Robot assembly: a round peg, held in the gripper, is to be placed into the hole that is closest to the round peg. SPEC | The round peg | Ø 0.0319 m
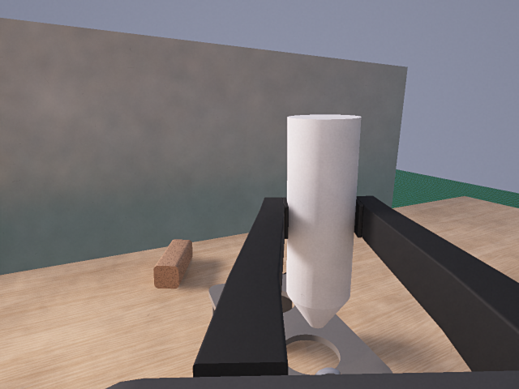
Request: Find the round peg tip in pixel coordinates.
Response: (317, 323)
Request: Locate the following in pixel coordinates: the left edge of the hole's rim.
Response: (280, 349)
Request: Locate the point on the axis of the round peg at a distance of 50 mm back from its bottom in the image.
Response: (319, 234)
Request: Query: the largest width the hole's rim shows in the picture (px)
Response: 61 px
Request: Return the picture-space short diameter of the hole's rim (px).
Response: 39 px
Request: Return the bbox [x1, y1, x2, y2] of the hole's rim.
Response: [280, 334, 340, 374]
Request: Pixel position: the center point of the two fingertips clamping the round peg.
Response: (318, 211)
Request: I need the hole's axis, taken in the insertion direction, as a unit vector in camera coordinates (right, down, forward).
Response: [-0.03, 0.97, 0.24]
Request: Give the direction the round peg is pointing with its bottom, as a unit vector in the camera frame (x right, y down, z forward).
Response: [0.01, 0.96, 0.28]
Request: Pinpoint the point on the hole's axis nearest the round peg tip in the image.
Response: (312, 319)
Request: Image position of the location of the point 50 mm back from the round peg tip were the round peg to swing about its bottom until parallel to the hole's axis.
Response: (323, 232)
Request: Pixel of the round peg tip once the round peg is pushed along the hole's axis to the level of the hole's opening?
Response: (314, 357)
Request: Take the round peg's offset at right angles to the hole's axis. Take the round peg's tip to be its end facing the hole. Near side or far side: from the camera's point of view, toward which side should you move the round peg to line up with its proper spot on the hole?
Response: Far side
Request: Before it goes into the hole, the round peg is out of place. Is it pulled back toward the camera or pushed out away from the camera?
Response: Pulled back
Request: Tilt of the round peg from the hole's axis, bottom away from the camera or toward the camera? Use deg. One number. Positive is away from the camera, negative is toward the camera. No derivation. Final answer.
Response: +2.5
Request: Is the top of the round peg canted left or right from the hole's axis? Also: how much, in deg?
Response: left, 1.7 degrees
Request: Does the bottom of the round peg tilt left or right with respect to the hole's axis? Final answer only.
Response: right
